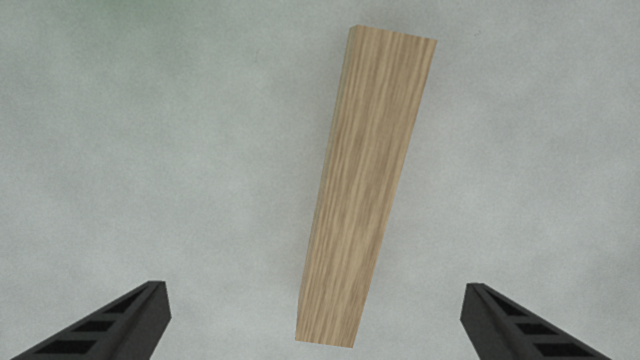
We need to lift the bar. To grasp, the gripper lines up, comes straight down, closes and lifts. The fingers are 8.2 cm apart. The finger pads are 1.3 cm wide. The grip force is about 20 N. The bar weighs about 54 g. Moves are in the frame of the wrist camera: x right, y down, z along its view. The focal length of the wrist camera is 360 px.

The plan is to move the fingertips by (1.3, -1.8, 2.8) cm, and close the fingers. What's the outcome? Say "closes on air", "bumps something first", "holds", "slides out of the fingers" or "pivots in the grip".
closes on air

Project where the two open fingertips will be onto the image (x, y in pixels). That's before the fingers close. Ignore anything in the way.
(238, 222) and (468, 224)

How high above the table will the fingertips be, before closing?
3.2 cm
